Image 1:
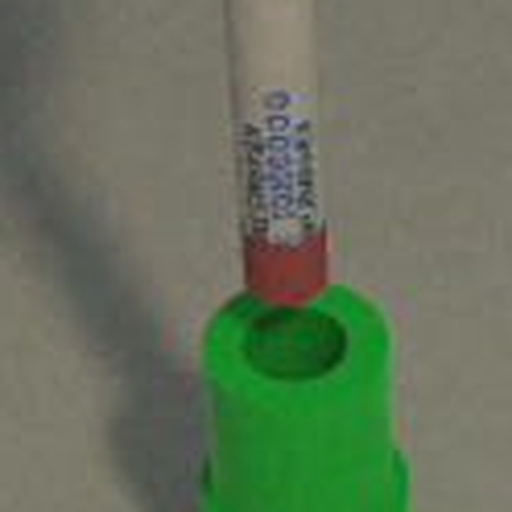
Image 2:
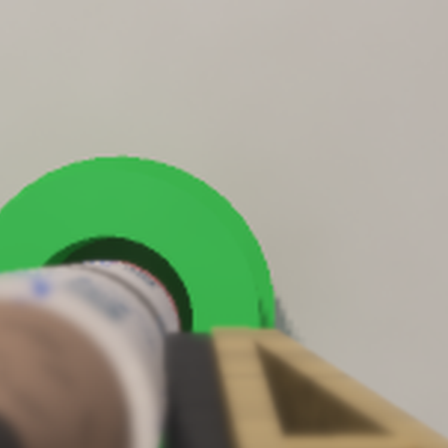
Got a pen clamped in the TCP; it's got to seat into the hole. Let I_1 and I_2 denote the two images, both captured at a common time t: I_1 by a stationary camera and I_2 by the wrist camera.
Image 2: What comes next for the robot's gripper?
It's lined up and straight, so push it straight in.
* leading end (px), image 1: (286, 282)
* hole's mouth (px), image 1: (294, 343)
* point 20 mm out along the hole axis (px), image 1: (287, 223)
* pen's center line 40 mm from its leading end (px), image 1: (270, 22)
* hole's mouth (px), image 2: (107, 322)
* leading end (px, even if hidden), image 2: (109, 331)
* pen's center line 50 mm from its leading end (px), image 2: (74, 364)
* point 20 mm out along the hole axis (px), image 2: (96, 331)
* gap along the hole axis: 10.1 mm
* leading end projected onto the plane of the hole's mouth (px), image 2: (114, 326)
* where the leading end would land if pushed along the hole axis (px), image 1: (290, 342)

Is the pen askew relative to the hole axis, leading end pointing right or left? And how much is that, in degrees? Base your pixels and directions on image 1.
0°
